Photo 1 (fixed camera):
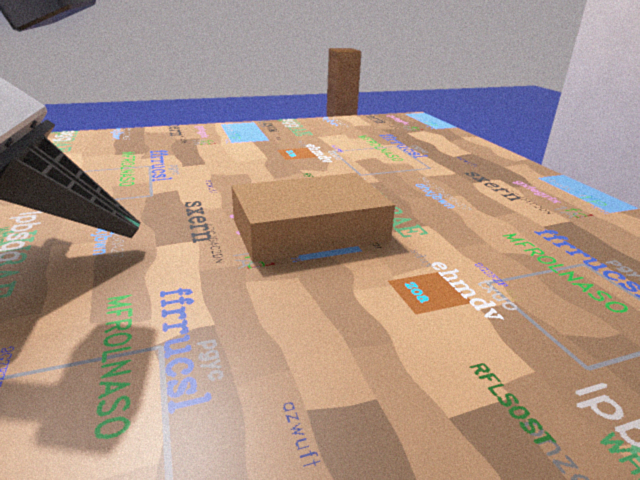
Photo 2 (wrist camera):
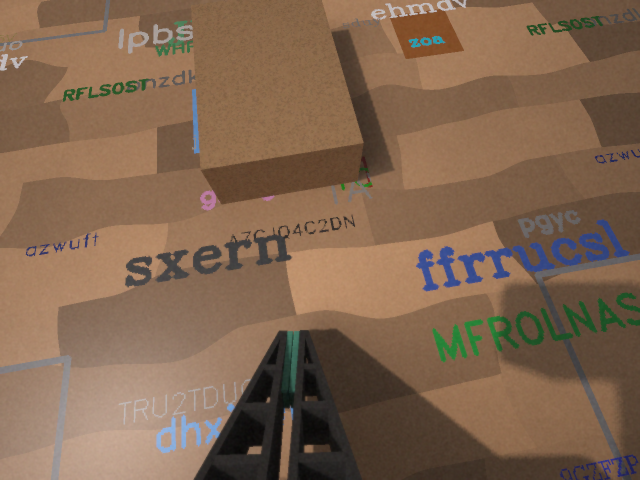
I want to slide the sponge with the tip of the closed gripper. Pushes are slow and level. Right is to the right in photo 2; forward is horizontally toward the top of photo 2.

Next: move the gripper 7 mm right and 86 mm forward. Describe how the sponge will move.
It slides, and turns counterclockwise by about 10° (seen from above).

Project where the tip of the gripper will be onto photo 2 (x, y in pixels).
(315, 129)

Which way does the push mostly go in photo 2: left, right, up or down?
up

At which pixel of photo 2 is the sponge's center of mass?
(272, 91)
